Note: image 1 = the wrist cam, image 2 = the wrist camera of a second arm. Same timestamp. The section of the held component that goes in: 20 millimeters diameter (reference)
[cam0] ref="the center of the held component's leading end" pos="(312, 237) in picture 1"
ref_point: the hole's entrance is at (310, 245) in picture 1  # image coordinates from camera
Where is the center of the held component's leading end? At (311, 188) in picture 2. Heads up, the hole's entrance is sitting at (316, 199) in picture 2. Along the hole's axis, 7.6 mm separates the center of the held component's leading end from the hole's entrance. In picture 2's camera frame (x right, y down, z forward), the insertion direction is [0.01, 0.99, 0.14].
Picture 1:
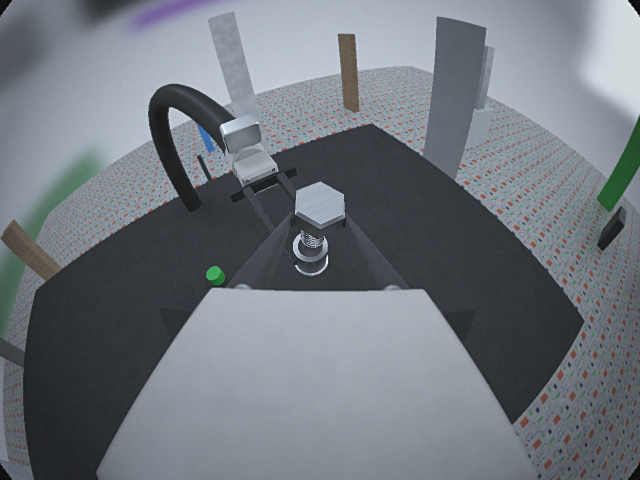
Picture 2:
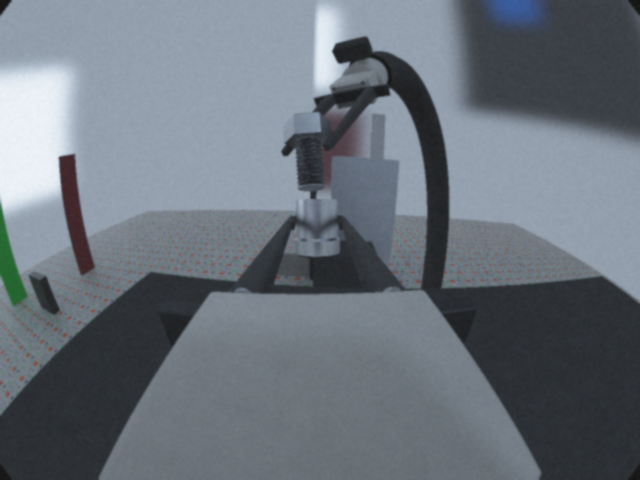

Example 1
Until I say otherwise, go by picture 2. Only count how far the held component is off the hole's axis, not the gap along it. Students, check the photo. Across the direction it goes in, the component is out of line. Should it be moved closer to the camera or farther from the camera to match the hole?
Farther
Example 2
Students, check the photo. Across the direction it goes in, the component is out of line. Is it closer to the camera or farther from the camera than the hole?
Closer
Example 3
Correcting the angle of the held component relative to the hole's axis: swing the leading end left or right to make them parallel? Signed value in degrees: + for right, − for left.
-3
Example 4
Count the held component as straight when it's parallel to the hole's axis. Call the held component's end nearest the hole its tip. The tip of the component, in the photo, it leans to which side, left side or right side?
right
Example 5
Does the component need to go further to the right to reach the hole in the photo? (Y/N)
Y
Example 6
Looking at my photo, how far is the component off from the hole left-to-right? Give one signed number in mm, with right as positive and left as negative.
-4 mm
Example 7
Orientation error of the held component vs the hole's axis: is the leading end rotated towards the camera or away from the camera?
towards
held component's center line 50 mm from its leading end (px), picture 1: (320, 204)
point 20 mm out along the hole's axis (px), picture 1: (309, 234)
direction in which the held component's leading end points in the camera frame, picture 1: [-0.13, 0.40, 0.91]
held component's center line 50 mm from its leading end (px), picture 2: (307, 125)
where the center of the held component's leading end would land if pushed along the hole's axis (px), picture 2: (311, 199)
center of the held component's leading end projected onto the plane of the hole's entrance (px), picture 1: (312, 241)
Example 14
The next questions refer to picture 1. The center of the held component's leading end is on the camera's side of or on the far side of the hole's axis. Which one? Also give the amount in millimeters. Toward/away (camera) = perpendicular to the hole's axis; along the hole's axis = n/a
far side, 4 mm
